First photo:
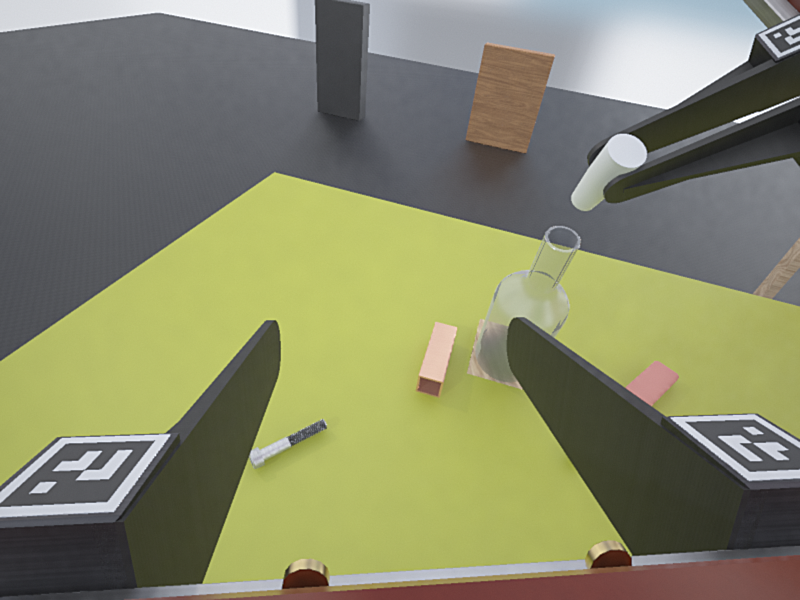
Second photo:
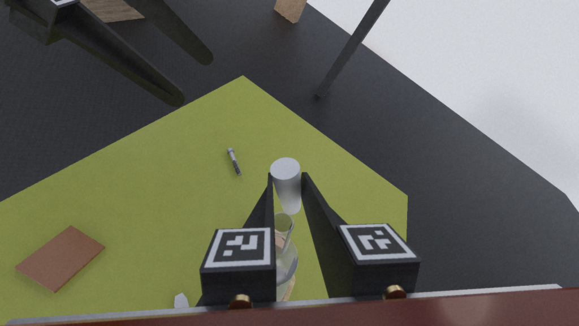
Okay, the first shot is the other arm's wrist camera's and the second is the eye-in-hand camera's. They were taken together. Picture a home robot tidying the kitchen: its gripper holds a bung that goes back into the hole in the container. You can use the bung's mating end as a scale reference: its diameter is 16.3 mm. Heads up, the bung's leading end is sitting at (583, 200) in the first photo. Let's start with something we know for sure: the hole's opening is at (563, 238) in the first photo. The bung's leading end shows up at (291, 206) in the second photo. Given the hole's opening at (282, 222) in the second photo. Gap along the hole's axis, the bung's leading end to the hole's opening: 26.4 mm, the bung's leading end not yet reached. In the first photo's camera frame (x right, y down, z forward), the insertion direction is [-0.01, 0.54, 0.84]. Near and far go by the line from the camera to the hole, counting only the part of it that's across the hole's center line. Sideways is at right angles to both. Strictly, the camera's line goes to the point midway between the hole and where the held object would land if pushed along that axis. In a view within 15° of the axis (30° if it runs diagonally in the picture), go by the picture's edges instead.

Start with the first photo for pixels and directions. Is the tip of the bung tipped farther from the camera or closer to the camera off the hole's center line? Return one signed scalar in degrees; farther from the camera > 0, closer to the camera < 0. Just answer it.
11
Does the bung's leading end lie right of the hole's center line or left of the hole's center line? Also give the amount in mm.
right, 0.4 mm
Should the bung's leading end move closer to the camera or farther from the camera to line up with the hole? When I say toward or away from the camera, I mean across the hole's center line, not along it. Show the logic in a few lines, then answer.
The first photo: tip at (583, 200), hole at (563, 238)
The second photo: tip at (291, 206), hole at (282, 222)
Let g be the gap along the axis, d the offset away from the first photo's camera, and s the offset to the right in the first photo
s ≈ 0.4 mm
In the first photo it looks 21.8 mm out along the axis: 0.71 g + 0.7 d = 21.8
In the second photo it looks 3.8 mm across the axis (right is positive): 0.91 d - 0.4 s = 3.8
Solving: g = 26.4 mm, d = 4.4 mm
Answer: closer
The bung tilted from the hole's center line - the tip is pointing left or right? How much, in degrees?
left, 10 degrees
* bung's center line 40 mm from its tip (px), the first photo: (626, 151)
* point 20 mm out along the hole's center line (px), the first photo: (575, 213)
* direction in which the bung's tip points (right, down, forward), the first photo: [-0.07, 0.31, 0.95]
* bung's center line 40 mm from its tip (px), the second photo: (284, 168)
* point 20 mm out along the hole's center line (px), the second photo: (285, 207)
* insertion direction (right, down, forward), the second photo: [-0.16, 0.71, 0.69]
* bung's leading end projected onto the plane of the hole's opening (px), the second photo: (286, 225)
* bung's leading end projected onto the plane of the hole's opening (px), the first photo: (566, 233)
